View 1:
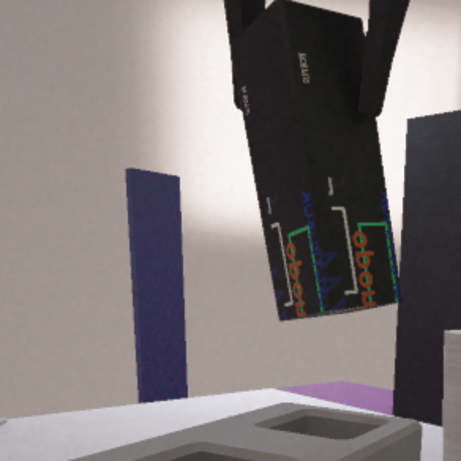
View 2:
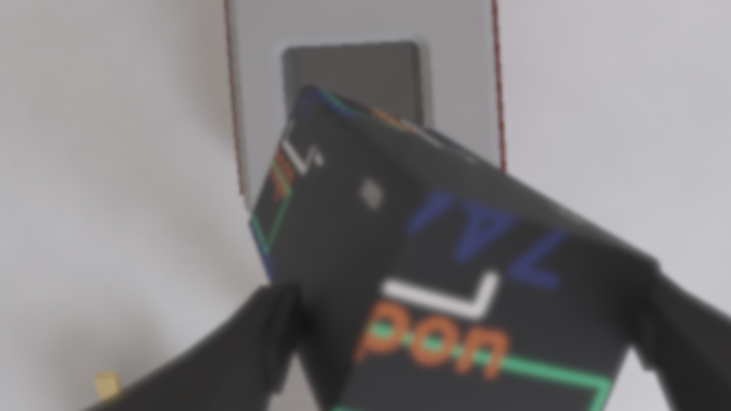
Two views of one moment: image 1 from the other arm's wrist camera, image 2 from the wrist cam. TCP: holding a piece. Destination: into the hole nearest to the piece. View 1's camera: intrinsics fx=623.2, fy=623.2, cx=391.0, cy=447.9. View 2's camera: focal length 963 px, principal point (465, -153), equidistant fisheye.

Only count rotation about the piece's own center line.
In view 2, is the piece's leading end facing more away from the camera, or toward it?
away

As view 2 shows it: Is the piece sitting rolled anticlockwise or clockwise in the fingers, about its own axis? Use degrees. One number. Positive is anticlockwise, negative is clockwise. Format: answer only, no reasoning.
-26
